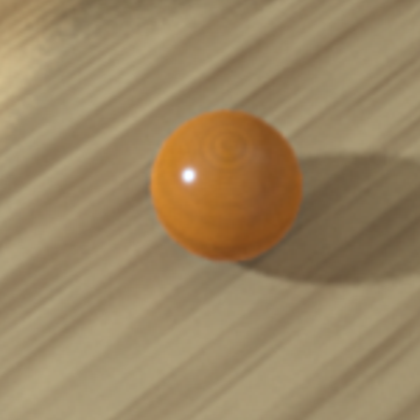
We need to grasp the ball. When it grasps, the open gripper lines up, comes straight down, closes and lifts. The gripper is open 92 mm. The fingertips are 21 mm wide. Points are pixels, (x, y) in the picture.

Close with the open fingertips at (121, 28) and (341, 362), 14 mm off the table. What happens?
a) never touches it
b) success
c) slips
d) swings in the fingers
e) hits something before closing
b
